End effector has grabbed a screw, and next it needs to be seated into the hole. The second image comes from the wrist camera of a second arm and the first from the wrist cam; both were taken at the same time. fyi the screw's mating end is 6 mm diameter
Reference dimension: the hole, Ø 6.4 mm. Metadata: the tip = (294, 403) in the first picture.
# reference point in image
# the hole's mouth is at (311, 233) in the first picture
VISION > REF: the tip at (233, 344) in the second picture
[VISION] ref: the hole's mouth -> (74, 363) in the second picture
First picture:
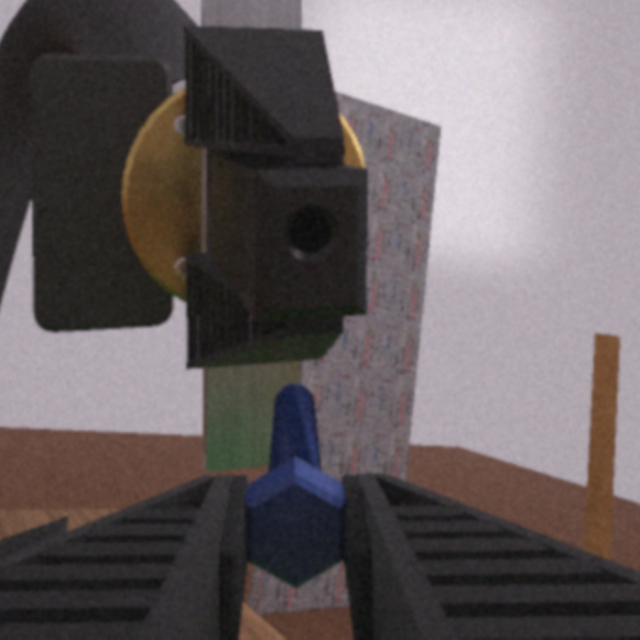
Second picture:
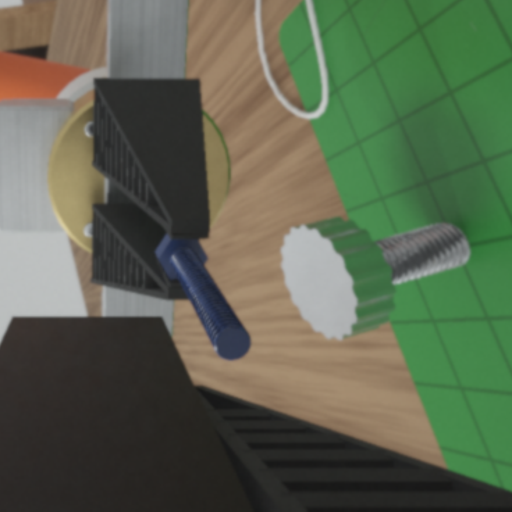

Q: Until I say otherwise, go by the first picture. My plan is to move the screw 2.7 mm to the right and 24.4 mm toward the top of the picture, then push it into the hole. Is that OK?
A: No. Tilt the screw's rear end 13 degrees to the right and 3 degrees toward the bottom of the picture, pivoting on its tip. Then make that move, and push it straight in.
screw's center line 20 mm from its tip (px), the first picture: (294, 459)
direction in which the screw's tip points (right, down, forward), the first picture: [-0.01, 0.01, 1.00]
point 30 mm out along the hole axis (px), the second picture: (77, 308)
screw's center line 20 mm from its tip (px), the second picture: (199, 285)
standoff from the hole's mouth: 0.7 mm
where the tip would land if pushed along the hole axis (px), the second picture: (234, 346)
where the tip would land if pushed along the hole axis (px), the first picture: (293, 401)
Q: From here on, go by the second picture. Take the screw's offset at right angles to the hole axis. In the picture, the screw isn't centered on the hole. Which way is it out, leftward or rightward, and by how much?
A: Rightward, 24.0 mm
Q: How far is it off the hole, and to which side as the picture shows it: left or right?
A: 24.0 mm to the right
